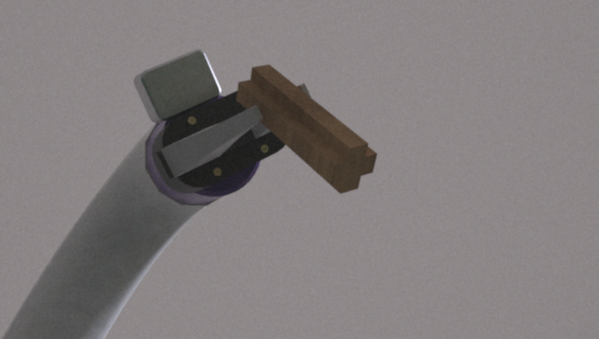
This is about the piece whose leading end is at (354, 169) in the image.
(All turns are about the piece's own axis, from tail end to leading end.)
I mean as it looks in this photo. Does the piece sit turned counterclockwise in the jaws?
no

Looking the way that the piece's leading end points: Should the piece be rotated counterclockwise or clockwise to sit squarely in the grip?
clockwise

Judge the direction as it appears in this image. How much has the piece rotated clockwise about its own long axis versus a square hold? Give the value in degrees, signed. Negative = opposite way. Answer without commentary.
15.1

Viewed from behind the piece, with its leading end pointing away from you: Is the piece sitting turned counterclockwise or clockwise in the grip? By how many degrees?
counterclockwise, 15.1°
